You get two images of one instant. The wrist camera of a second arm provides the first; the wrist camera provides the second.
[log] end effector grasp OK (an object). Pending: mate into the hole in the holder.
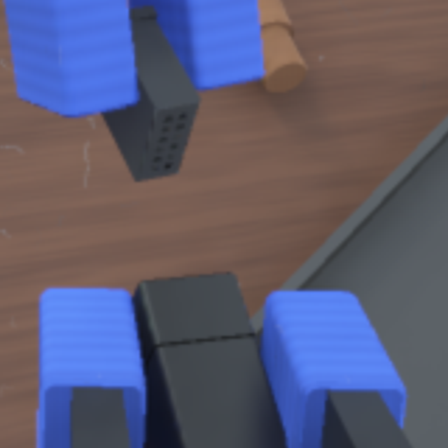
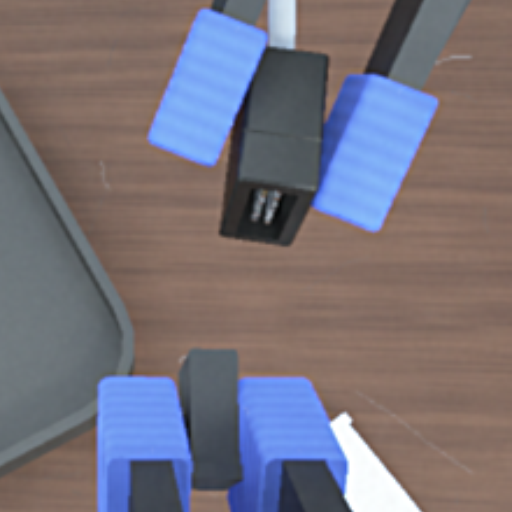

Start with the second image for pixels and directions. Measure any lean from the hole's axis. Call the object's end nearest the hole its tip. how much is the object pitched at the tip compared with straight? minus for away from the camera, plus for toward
+6°
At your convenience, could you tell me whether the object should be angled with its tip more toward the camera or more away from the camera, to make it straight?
Away
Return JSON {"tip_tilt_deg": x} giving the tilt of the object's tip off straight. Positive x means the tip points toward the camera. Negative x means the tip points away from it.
{"tip_tilt_deg": 6}
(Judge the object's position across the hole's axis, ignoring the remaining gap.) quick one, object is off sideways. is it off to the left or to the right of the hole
to the left
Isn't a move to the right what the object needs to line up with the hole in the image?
Yes
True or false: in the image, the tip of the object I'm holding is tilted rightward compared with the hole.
False
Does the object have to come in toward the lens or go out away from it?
out
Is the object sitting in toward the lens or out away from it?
in
